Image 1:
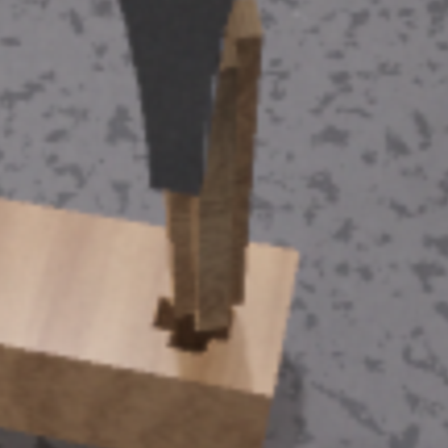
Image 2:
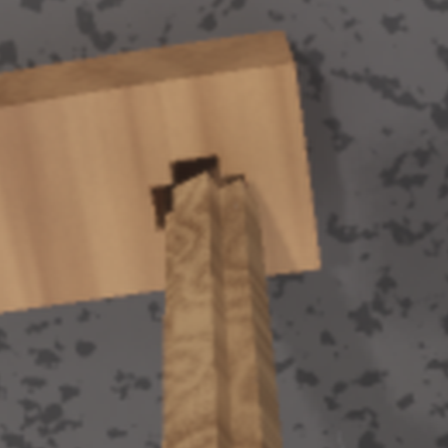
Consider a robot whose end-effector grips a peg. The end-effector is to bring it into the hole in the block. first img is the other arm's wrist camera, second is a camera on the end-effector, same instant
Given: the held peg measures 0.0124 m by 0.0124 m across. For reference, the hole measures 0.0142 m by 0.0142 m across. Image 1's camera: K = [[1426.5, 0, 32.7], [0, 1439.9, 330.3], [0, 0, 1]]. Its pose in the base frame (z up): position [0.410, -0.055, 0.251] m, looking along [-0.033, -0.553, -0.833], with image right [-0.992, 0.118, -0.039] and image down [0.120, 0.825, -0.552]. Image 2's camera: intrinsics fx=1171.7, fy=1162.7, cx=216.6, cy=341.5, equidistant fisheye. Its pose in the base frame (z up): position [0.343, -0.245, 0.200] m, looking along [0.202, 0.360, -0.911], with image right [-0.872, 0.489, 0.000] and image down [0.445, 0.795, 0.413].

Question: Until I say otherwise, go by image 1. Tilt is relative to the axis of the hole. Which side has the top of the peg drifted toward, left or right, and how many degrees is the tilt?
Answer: Left, 2°
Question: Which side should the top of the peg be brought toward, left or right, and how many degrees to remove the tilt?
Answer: Right, 2°
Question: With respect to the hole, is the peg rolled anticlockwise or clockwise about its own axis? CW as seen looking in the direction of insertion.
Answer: Anticlockwise
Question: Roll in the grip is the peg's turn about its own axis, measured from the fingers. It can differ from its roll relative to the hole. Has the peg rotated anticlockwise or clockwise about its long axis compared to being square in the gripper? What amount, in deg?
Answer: Anticlockwise, 21 deg
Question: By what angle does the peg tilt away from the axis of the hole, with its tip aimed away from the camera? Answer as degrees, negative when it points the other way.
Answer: 15
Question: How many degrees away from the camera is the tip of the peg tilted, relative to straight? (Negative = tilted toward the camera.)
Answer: 15°
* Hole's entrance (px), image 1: [193, 318]
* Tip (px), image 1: [206, 296]
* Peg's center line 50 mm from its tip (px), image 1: [207, 179]
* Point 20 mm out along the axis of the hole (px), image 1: [200, 253]
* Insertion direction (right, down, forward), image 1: [0.04, 0.55, 0.83]
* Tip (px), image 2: [212, 210]
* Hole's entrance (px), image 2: [201, 203]
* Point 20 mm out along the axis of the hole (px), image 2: [199, 247]
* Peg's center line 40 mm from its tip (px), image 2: [219, 393]
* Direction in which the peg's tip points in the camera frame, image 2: [-0.03, -0.64, 0.77]
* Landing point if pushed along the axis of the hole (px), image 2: [212, 197]
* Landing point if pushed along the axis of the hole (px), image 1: [204, 317]
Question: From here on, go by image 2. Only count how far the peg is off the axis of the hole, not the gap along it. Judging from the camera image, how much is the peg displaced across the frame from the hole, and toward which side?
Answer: 1.7 mm toward the right
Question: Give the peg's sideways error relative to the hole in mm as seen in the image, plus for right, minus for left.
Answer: +1.7 mm
